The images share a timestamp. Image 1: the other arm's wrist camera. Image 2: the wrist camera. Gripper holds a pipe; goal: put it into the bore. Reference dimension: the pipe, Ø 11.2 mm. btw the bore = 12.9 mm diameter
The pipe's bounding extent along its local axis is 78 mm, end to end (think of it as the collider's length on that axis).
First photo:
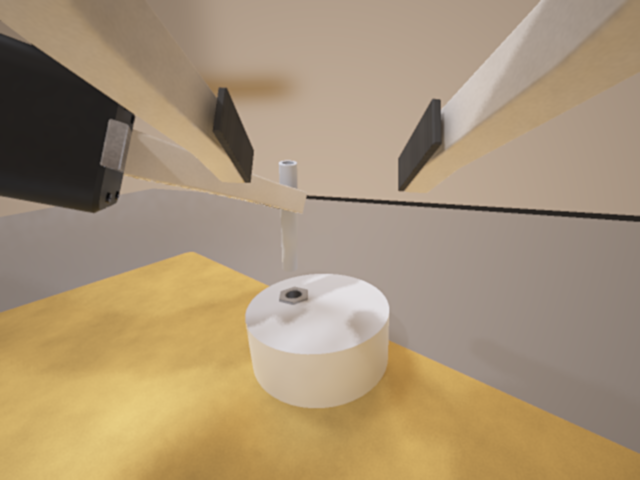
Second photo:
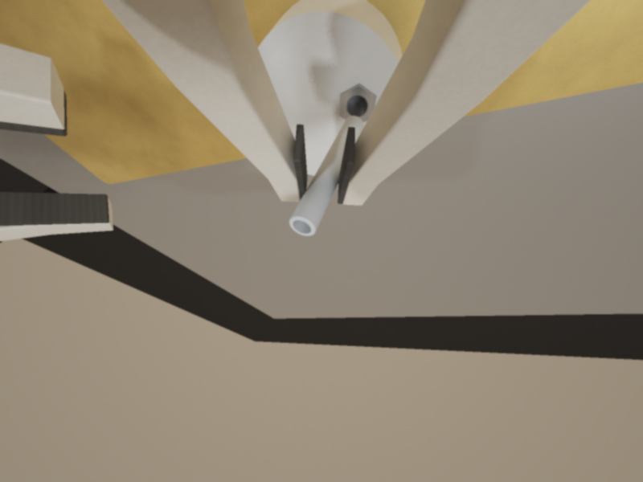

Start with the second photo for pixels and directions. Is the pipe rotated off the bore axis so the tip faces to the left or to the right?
Right

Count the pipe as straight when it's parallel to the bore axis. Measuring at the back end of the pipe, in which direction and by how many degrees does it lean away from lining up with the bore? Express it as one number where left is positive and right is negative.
+11°

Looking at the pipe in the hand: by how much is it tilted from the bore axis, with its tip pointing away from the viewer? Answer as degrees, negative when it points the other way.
0
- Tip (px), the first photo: (290, 267)
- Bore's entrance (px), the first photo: (293, 293)
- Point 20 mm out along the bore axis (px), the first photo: (291, 270)
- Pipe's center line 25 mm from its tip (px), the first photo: (289, 237)
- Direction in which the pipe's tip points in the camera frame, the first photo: [-0.03, 0.87, 0.48]
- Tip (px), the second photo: (353, 125)
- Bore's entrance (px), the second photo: (356, 107)
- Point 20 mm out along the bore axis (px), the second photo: (354, 124)
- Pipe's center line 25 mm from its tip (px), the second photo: (340, 151)
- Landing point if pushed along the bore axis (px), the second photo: (357, 105)
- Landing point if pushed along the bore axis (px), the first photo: (292, 294)

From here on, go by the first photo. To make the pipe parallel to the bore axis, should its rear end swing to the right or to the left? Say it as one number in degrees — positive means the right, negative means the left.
-4

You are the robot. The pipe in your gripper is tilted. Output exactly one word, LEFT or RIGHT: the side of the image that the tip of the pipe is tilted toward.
LEFT
